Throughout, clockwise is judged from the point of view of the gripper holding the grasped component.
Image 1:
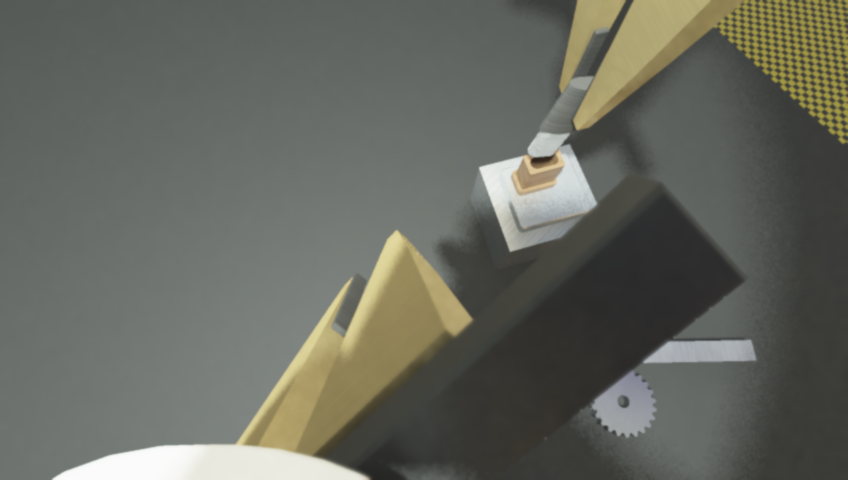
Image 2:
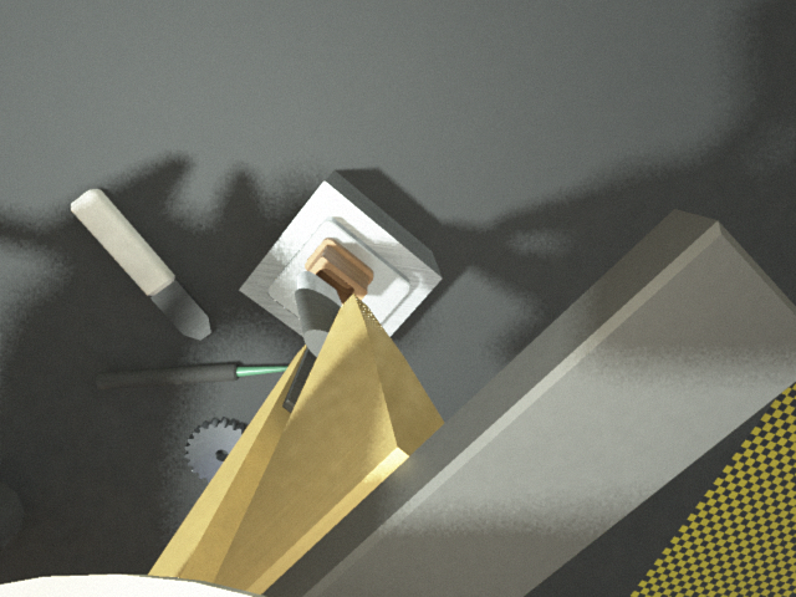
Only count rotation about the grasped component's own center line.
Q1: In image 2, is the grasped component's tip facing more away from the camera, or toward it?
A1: away
